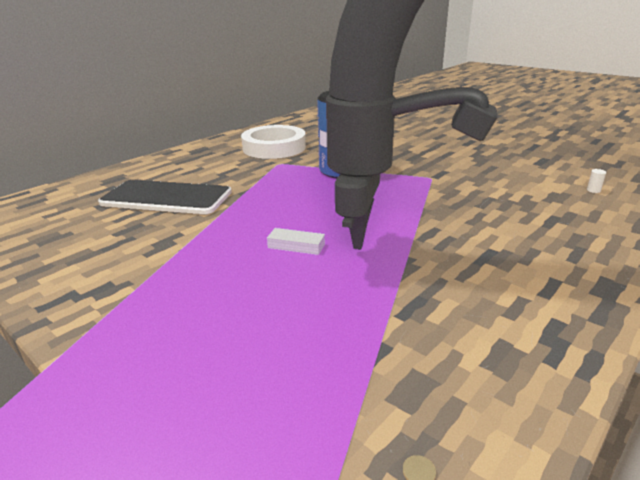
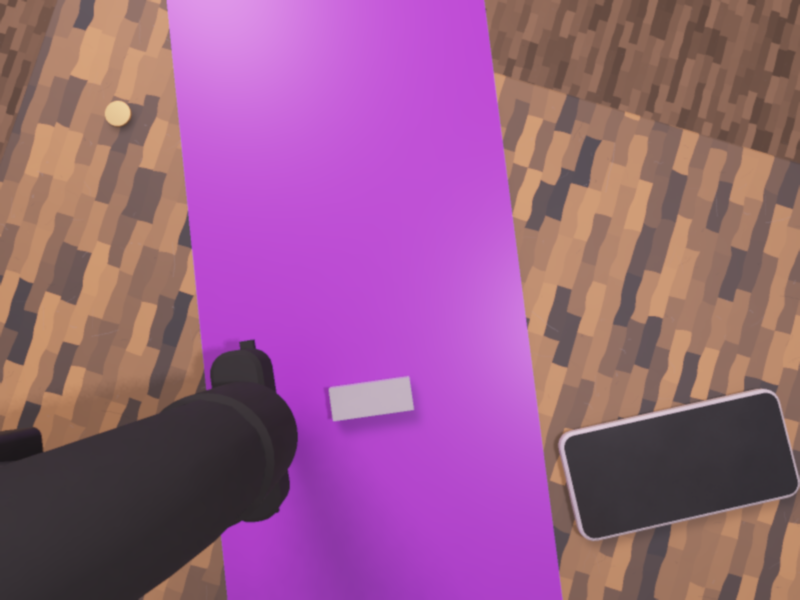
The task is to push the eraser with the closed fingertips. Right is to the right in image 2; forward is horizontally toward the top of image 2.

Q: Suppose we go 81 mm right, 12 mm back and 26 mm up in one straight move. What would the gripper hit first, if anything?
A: Nothing
